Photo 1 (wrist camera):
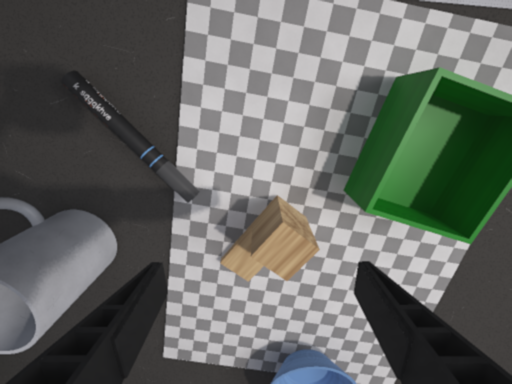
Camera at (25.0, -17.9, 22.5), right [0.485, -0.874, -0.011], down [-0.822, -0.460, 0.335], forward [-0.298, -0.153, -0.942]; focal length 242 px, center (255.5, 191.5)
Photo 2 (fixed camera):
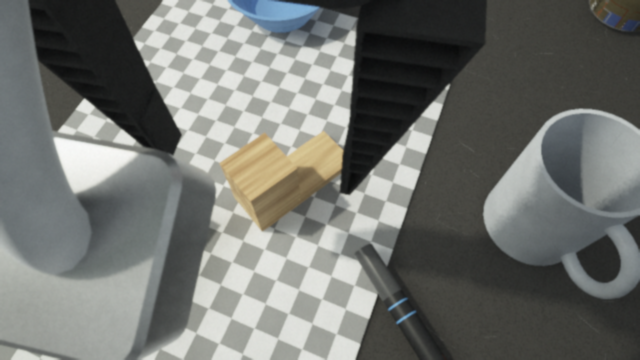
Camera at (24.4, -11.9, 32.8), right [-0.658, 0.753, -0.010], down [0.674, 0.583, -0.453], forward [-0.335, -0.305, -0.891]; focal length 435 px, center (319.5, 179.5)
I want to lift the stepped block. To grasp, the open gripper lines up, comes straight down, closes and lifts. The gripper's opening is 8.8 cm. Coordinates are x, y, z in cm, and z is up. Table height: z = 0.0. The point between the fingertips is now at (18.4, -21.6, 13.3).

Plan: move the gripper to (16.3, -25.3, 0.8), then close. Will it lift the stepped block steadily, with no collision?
Yes

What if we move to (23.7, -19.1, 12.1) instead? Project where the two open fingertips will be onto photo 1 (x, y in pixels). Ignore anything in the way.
(167, 150) and (371, 148)

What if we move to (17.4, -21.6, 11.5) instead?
(170, 270) and (331, 270)

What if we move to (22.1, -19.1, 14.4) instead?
(126, 198) and (372, 196)

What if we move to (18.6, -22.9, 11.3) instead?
(201, 260) and (361, 259)

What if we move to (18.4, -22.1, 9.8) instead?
(194, 243) and (340, 242)

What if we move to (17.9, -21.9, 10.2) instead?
(186, 252) and (333, 251)

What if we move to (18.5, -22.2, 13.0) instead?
(178, 278) and (362, 278)
